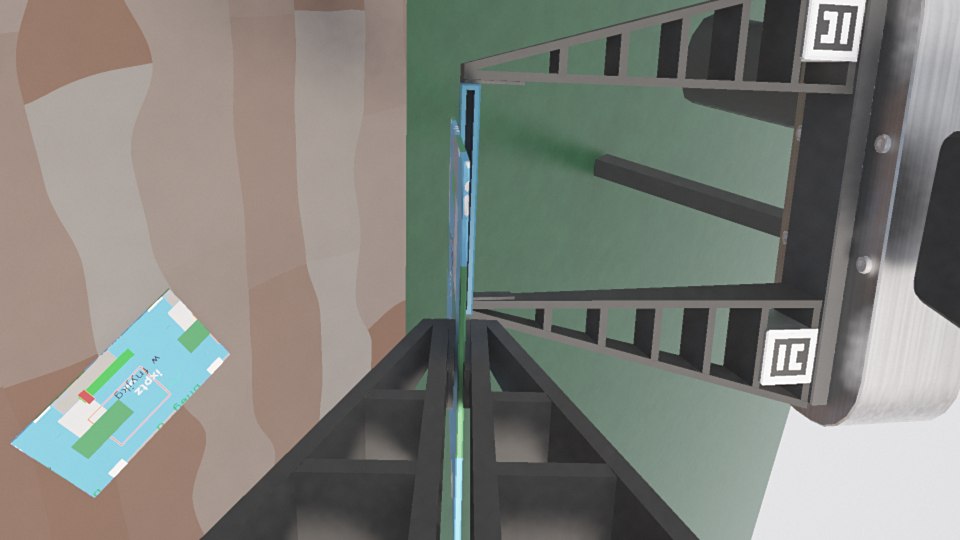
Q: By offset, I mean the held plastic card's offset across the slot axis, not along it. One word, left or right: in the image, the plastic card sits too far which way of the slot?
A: left

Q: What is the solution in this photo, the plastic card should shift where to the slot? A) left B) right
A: B

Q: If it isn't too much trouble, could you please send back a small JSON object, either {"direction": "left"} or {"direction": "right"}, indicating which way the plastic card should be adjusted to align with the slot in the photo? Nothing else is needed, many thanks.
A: {"direction": "right"}

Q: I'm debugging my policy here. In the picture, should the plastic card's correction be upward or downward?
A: Upward
